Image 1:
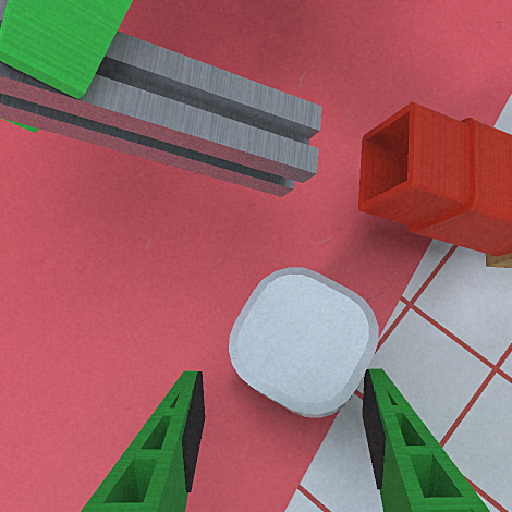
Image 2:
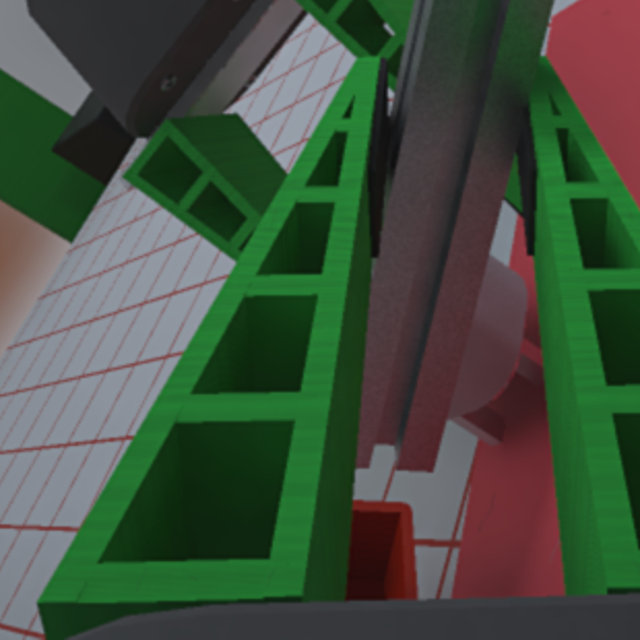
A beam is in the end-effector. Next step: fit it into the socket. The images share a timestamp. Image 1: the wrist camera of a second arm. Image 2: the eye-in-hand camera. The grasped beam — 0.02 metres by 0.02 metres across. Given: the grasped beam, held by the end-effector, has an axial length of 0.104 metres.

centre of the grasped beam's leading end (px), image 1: [301, 153]
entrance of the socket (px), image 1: [385, 158]
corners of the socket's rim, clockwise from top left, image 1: [366, 140], [409, 110], [407, 180], [362, 203]
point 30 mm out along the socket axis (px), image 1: [298, 128]
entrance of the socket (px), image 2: [350, 559]
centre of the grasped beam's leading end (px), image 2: [380, 426]
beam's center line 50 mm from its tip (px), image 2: [429, 217]
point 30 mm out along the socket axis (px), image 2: [377, 444]
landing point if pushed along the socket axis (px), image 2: [356, 530]
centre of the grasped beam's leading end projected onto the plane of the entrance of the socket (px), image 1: [382, 179]
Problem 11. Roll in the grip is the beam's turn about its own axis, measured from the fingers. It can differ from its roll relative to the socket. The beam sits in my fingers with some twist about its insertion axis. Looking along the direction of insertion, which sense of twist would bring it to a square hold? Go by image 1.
Clockwise
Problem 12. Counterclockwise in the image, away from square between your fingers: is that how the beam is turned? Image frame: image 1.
Yes
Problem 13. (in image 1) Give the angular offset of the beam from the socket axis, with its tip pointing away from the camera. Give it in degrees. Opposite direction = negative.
0
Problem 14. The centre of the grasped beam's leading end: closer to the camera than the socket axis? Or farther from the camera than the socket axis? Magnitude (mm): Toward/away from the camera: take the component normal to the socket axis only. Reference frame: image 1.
closer, 2.2 mm
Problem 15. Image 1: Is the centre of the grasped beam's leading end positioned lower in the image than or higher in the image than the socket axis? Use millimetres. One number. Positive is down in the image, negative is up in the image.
6.1
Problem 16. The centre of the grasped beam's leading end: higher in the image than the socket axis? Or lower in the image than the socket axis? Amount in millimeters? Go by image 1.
lower, 6.1 mm
